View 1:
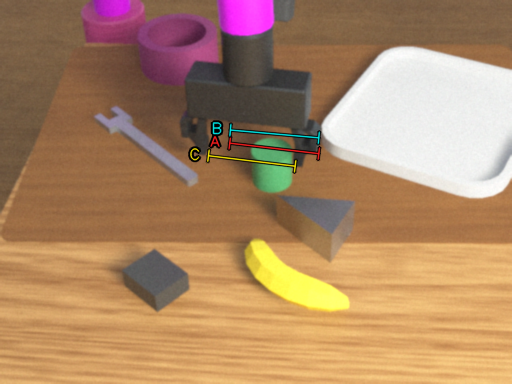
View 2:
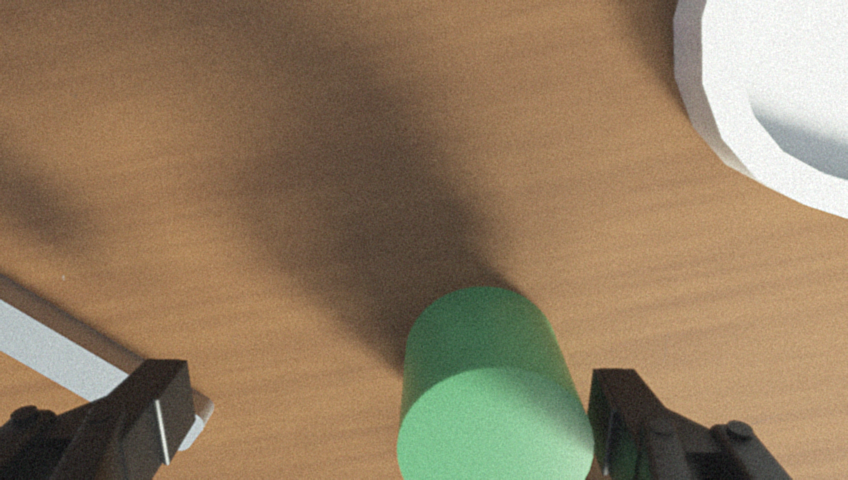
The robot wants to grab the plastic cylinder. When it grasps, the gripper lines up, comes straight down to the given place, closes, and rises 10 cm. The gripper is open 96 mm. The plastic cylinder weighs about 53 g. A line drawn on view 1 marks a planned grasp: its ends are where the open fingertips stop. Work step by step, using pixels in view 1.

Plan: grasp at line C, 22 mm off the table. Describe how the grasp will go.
Open fingertips: (208, 155) and (295, 166)
Way in: clear.
The fingers overlap it by 18 mm from their tips.
Width at the pads: 43 mm
Once gripped, the pads press on it head-on.
Weight: about 53 g
Center of mass: (271, 165), 1 mm horizontally from the middle of where it's gripped
The pads can hold that.
Answer: It's held firmly, and lifts cleanly.
